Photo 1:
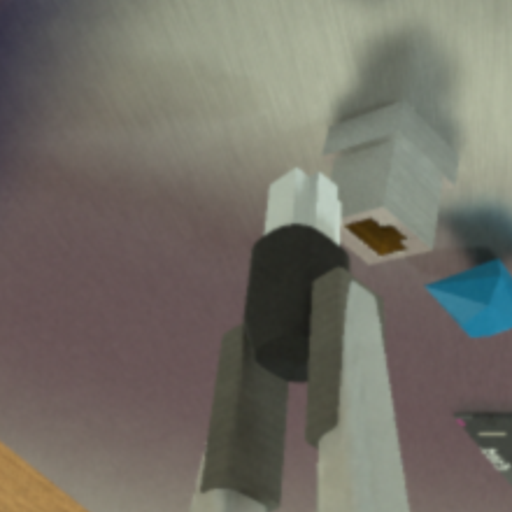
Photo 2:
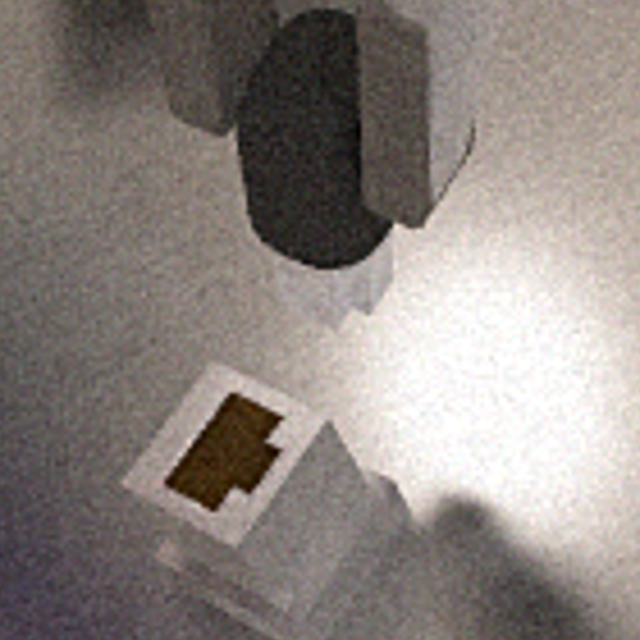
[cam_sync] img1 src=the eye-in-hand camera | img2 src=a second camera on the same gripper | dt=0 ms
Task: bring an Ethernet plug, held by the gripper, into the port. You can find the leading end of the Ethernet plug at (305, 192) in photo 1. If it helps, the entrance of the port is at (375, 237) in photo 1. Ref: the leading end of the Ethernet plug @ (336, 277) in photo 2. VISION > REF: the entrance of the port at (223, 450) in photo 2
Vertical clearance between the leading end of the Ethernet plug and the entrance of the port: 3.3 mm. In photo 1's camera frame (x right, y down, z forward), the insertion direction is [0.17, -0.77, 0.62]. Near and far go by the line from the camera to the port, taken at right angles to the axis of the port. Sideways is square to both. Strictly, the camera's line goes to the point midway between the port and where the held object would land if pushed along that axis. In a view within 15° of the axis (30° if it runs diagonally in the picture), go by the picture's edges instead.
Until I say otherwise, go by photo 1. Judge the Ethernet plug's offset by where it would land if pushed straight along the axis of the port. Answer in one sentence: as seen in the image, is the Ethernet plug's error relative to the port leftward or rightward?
Its error is leftward.

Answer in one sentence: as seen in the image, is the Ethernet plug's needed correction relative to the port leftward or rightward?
Its needed correction is rightward.

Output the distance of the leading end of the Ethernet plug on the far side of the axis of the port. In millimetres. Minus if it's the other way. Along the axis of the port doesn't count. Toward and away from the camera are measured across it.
-16

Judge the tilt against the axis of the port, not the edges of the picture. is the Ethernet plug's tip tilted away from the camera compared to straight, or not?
yes

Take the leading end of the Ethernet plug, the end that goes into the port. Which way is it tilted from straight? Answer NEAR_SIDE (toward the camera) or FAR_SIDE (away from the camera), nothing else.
FAR_SIDE
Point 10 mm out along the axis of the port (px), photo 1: (367, 282)
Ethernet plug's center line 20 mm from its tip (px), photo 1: (300, 279)
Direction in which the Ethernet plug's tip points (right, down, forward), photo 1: [-0.01, -0.64, 0.77]
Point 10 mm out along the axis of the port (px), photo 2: (188, 401)
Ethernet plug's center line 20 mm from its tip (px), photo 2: (329, 169)
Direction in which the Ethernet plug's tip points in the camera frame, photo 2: [0.00, 0.47, 0.88]
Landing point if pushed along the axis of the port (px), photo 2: (345, 295)
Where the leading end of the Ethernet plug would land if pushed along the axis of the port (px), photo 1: (309, 177)

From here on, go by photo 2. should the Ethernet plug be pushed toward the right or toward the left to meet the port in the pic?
toward the left

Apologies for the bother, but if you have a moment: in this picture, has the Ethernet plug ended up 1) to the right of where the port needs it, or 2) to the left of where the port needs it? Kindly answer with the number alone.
1

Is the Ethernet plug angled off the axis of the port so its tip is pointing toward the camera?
No

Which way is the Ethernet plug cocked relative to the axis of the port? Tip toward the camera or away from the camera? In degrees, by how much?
12 degrees away
